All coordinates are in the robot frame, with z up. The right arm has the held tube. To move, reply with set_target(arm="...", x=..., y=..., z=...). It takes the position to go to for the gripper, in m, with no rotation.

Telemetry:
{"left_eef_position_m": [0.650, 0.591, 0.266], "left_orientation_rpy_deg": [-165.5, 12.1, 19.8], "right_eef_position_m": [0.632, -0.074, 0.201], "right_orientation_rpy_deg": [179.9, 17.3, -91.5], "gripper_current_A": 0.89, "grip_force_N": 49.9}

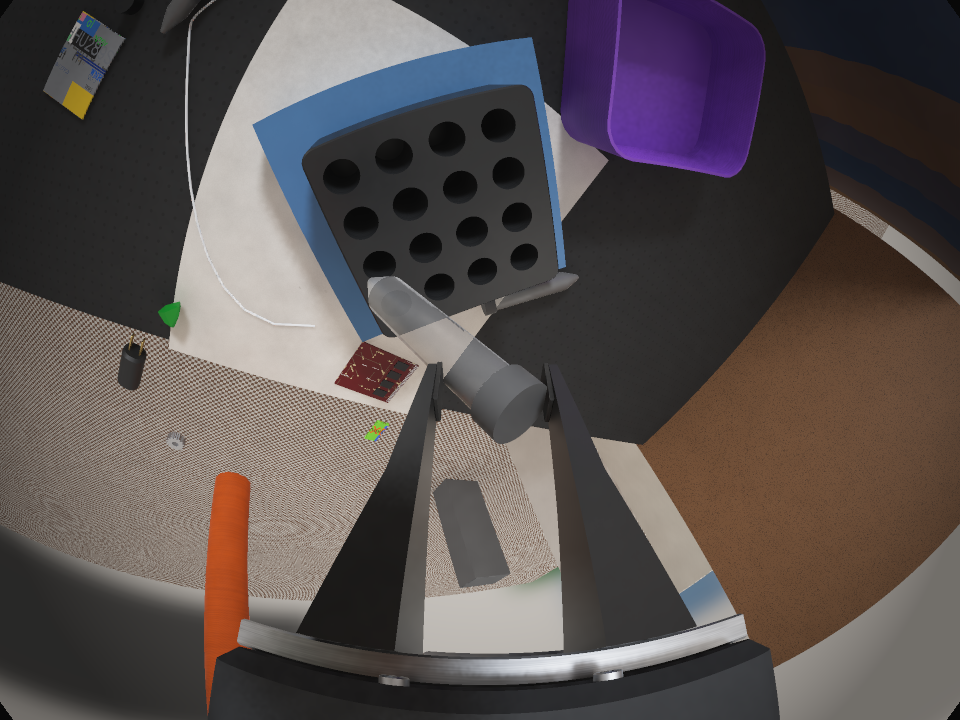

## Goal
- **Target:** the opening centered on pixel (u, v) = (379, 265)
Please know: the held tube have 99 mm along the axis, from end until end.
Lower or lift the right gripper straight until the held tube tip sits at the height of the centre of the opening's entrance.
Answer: set_target(arm="right", x=0.632, y=-0.074, z=0.163)

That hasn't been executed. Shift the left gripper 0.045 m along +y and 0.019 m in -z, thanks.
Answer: set_target(arm="left", x=0.650, y=0.636, z=0.247)
